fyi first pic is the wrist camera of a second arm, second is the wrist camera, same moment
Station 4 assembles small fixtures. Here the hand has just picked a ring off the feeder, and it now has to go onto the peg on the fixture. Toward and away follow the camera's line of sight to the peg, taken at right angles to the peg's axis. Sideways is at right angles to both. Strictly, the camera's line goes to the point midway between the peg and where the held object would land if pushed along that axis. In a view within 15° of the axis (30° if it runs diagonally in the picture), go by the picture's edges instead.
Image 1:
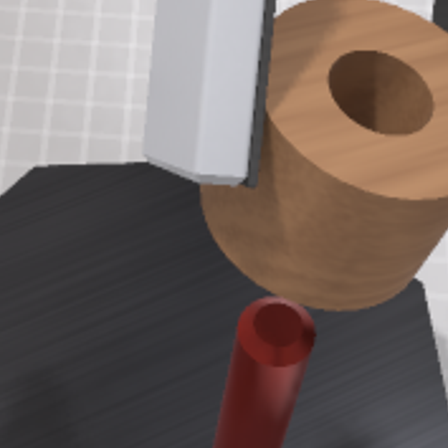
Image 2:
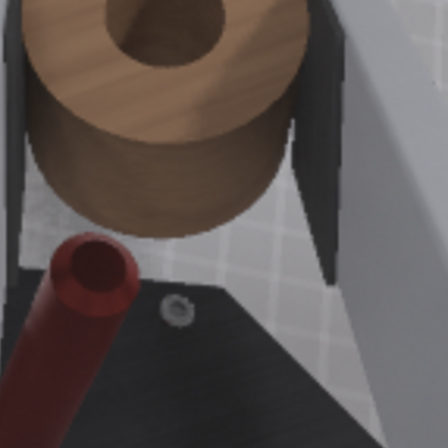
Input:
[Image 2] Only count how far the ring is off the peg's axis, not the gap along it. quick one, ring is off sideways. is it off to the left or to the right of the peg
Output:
to the left
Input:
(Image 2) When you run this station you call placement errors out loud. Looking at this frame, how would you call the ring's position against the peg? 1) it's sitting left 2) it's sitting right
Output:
1
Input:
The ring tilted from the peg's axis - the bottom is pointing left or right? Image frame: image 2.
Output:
right
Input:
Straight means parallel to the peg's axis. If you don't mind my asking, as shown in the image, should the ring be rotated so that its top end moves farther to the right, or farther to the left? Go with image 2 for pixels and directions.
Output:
Its top end should move 9.5° farther to the right.
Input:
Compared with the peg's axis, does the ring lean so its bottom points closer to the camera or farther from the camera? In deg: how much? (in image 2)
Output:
farther, 6.8°
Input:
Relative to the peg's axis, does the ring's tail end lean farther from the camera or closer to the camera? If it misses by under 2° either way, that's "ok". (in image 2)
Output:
closer
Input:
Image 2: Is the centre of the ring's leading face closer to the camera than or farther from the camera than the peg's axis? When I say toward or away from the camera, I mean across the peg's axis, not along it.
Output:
farther
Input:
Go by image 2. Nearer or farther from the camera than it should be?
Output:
farther
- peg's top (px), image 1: (278,324)
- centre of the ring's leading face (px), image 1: (313,210)
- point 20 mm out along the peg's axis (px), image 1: (298,246)
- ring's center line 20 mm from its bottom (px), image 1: (378,96)
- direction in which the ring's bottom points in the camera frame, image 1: [-0.24, 0.58, 0.78]
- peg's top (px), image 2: (98,266)
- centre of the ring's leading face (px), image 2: (157,120)
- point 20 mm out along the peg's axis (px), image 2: (137,182)
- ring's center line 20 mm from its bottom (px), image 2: (164,19)
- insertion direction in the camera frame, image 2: [-0.20, 0.56, 0.81]
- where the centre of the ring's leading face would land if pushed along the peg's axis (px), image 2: (97,253)
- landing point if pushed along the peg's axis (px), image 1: (281,334)
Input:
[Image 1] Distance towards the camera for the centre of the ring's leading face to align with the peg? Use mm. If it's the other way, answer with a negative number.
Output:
-1.4
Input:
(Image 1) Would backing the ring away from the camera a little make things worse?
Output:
No
